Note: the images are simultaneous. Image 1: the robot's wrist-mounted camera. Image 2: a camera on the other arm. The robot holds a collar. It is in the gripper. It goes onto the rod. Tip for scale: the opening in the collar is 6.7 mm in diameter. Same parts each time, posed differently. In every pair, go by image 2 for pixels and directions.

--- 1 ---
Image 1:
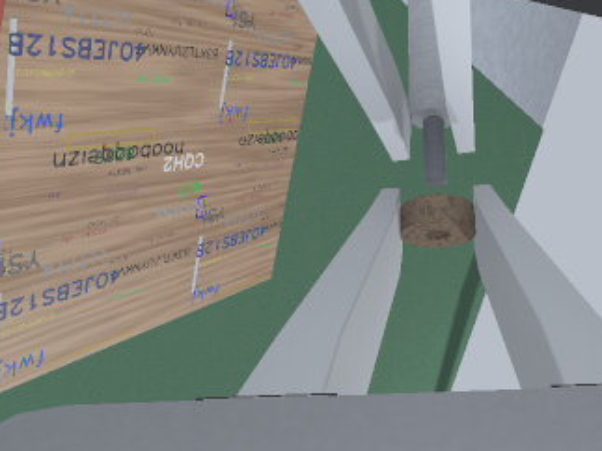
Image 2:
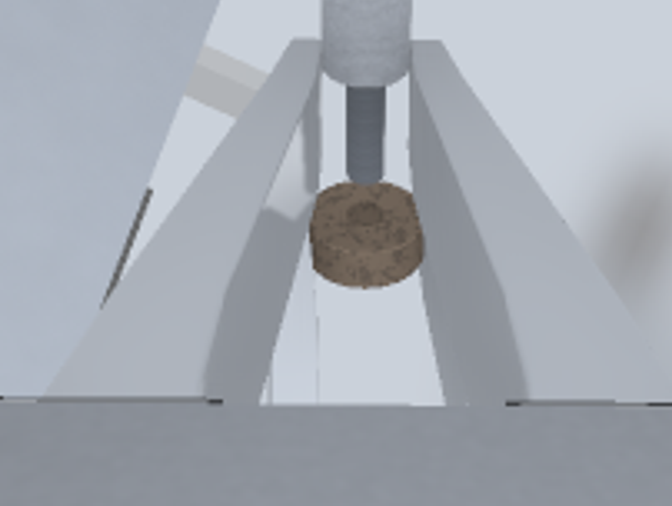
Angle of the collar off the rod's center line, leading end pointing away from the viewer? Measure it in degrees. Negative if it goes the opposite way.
0
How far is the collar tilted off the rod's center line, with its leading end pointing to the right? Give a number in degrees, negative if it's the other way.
0
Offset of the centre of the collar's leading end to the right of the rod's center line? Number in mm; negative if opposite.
0.0
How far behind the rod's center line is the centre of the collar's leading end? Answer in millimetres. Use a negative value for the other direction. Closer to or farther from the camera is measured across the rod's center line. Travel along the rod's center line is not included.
0.0
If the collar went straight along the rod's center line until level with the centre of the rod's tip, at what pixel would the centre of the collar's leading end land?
(365, 177)
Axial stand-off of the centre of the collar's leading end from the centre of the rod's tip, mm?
7.5 mm

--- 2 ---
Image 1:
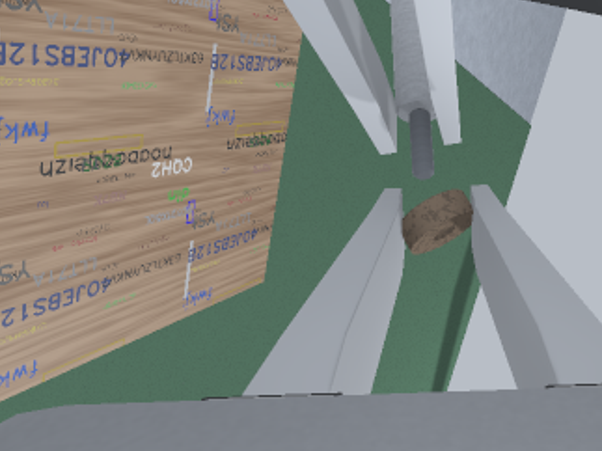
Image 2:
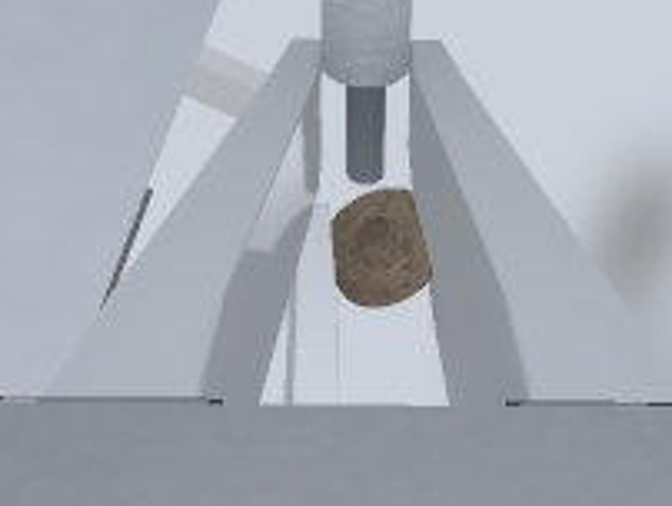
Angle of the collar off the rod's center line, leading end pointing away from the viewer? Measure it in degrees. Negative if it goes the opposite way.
-8
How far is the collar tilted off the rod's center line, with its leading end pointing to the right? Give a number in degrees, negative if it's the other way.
-24
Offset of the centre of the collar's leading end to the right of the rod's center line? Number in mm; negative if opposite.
1.4
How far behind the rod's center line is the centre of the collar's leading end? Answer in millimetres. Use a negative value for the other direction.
-0.5
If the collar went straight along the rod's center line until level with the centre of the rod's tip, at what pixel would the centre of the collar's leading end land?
(373, 179)
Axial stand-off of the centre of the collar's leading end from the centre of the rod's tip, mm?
10.8 mm

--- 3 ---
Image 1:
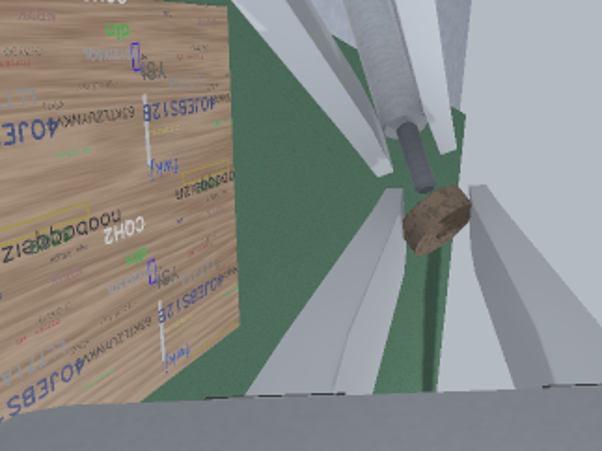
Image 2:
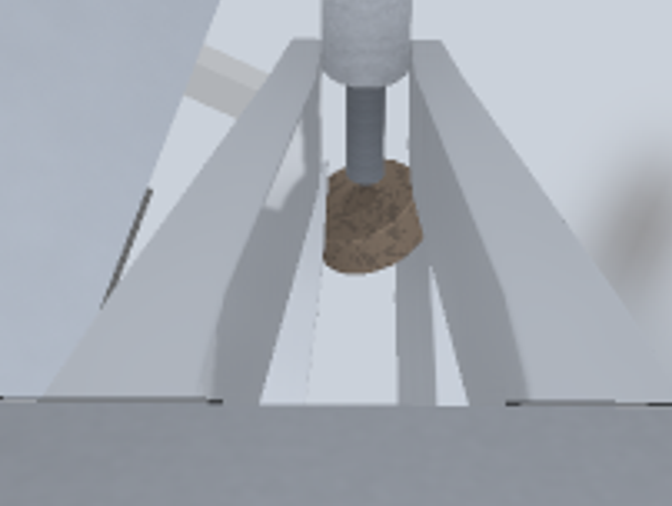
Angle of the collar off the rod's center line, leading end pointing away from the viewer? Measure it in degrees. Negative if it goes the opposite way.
-4
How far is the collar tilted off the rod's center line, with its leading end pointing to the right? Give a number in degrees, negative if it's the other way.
-20
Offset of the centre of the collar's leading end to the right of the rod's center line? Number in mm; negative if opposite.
-1.1
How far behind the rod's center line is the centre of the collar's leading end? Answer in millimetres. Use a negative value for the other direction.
1.2
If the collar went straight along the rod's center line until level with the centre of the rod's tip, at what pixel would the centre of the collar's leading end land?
(358, 173)
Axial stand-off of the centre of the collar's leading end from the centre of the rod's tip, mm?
5.2 mm

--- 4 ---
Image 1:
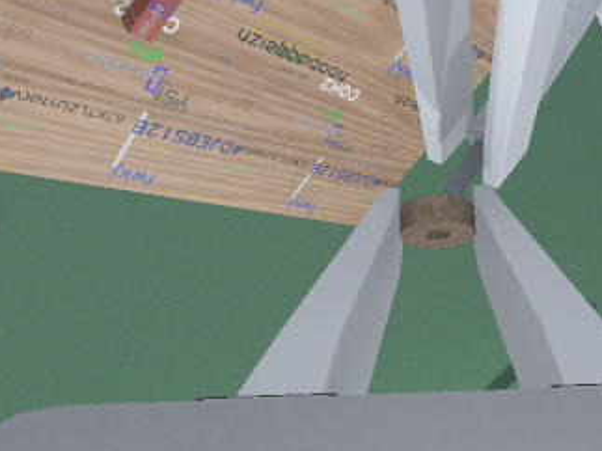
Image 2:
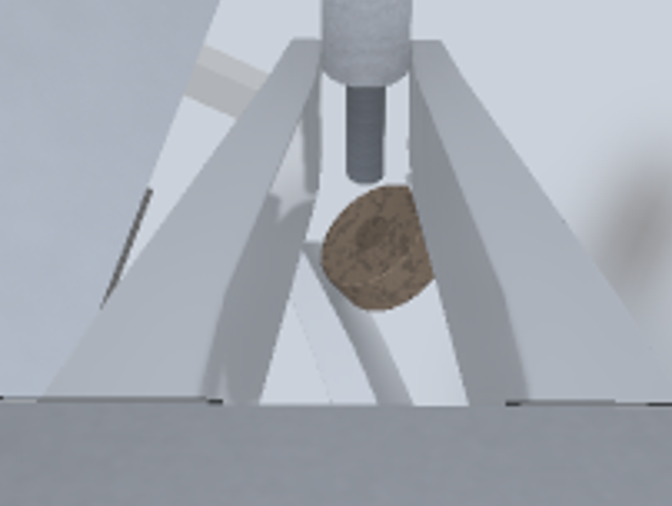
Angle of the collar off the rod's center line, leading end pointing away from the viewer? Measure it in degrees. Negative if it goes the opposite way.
-9
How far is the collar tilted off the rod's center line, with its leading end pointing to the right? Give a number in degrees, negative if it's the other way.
-32
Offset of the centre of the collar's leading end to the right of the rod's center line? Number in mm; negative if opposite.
1.1
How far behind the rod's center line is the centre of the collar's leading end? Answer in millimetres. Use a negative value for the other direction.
-5.6
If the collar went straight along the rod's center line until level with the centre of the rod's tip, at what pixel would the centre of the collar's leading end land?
(371, 198)
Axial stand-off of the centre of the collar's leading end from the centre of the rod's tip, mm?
7.0 mm

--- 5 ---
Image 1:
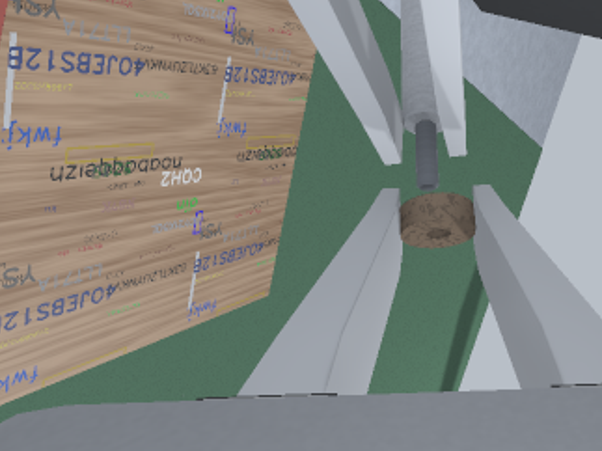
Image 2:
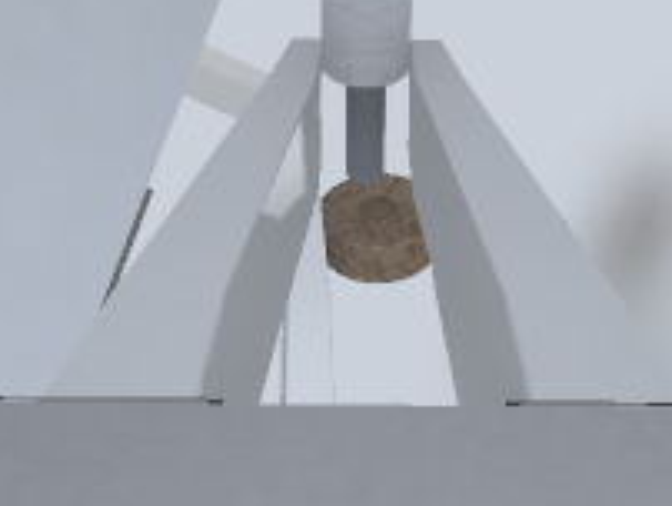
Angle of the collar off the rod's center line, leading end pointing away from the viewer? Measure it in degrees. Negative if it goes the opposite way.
-1
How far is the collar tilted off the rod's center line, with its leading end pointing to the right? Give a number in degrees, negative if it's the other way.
-3
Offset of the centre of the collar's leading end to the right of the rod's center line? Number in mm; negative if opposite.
2.1
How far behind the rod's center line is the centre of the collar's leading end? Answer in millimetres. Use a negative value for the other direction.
0.3
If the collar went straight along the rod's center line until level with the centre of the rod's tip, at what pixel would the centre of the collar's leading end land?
(378, 176)
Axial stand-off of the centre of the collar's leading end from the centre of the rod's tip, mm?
6.5 mm
